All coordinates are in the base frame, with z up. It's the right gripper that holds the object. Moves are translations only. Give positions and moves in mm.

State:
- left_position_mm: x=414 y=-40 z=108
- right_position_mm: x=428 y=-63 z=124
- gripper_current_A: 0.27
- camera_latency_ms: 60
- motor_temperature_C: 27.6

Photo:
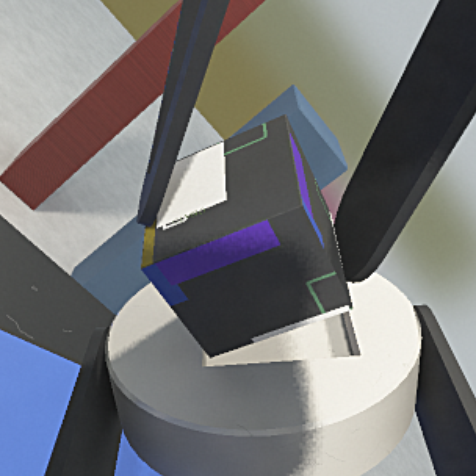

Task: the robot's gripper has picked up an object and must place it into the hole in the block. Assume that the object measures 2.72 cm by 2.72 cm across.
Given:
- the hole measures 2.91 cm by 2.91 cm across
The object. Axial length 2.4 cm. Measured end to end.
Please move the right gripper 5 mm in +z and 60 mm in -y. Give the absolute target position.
x=428 y=-123 z=129
